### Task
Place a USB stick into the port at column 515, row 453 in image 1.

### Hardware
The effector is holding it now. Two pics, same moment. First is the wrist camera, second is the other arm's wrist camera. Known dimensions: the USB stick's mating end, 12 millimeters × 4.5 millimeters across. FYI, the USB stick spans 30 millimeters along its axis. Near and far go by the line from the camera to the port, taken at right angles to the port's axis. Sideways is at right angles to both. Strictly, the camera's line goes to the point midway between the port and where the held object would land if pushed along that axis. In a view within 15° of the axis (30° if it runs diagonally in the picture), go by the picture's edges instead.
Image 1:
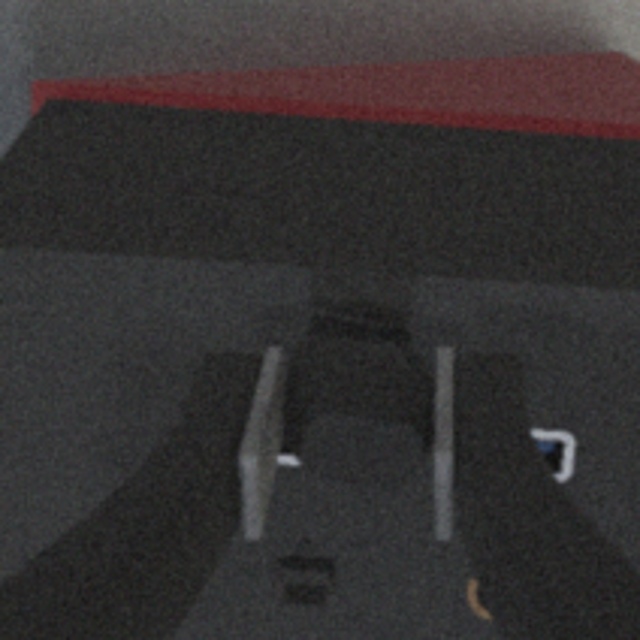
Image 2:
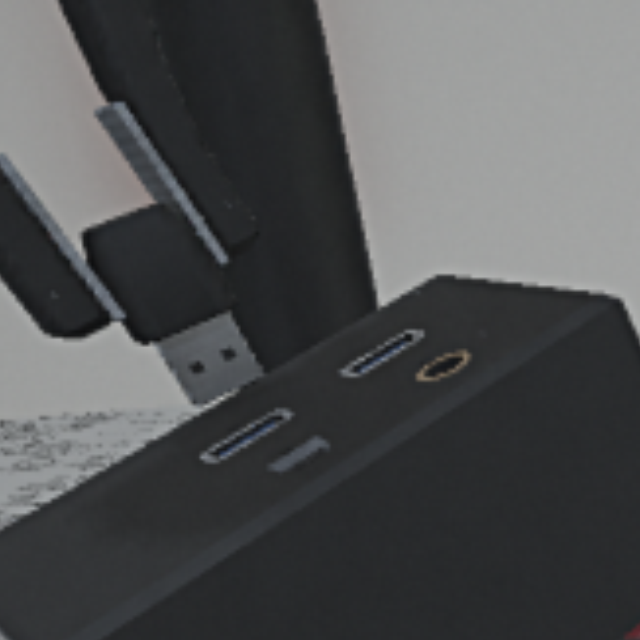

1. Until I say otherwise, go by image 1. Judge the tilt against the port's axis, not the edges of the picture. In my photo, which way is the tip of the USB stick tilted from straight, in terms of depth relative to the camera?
Away from the camera
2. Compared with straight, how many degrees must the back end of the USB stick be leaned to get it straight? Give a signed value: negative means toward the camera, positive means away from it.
+2°
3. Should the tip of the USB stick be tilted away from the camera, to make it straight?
No
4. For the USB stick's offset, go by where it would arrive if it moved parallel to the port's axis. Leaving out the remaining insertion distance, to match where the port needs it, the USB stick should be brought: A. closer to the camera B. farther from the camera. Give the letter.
B
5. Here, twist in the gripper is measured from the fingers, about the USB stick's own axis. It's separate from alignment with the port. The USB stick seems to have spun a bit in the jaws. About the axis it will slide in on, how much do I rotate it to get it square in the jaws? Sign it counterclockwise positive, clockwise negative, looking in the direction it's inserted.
12°
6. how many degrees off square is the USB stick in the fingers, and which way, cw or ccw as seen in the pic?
12° cw
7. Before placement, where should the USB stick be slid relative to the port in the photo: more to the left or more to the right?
It should be slid more to the right.
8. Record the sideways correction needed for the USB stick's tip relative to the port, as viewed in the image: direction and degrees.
Right, 4°
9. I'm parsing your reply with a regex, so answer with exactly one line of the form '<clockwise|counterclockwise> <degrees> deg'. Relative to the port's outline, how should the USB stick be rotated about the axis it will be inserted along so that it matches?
counterclockwise 8 deg
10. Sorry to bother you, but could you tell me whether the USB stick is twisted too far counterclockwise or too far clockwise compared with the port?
Clockwise
